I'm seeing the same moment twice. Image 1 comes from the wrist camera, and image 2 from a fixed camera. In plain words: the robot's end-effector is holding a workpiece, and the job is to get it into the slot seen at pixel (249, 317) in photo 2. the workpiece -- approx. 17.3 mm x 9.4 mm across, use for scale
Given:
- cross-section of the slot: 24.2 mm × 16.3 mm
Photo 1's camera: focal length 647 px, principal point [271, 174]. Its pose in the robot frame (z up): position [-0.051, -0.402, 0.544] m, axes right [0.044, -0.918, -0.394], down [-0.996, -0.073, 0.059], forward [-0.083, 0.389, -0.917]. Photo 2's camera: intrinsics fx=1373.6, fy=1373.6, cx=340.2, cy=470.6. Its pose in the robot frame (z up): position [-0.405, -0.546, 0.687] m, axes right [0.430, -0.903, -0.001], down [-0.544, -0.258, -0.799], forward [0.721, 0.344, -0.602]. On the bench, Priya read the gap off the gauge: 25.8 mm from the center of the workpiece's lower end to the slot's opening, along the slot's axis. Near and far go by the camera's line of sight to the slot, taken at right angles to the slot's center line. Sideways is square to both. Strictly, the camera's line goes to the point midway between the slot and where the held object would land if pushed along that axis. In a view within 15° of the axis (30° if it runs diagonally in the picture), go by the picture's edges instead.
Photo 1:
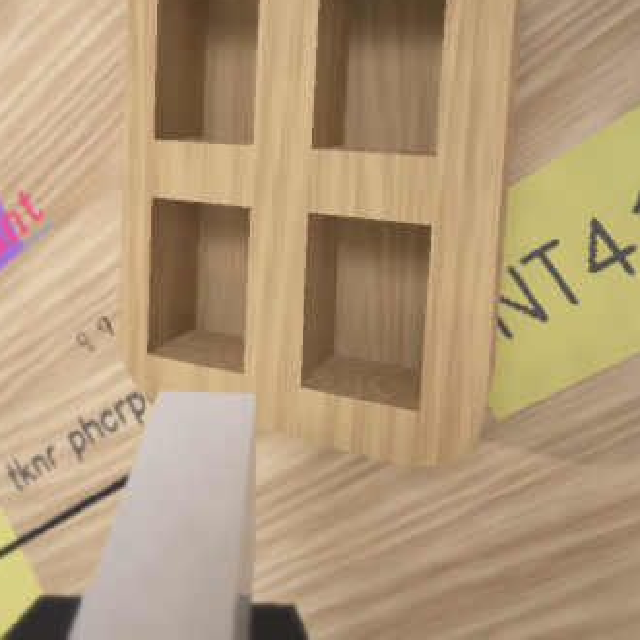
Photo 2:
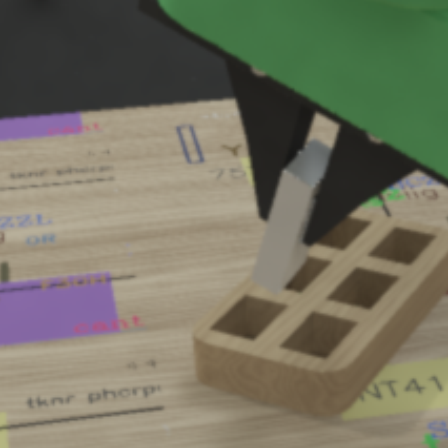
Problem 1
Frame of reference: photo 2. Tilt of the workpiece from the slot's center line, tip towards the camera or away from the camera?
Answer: Away
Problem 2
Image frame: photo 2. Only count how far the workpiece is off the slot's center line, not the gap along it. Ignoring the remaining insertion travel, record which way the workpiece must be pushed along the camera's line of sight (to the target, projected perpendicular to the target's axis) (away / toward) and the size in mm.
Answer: Away, 17.5 mm
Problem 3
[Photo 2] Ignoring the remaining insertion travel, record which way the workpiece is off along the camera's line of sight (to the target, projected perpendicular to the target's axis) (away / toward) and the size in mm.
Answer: Toward, 17.5 mm
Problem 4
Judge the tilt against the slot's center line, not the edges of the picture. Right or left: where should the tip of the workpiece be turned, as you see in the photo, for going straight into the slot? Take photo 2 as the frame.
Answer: right
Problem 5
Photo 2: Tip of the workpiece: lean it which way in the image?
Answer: Right
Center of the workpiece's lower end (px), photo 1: [209, 466]
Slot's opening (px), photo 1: [196, 283]
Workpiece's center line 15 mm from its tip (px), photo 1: [184, 598]
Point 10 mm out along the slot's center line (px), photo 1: [159, 300]
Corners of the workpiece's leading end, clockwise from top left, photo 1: [159, 389], [256, 392], [256, 538], [166, 535]
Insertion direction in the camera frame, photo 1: [0.39, -0.06, 0.92]
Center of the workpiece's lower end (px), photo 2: [277, 271]
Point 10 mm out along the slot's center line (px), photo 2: [248, 289]
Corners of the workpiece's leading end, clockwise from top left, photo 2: [278, 246], [304, 262], [277, 296], [250, 280]
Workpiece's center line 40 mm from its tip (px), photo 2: [309, 174]
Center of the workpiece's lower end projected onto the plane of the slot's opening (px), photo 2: [280, 345]
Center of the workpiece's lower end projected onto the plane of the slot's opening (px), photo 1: [299, 377]
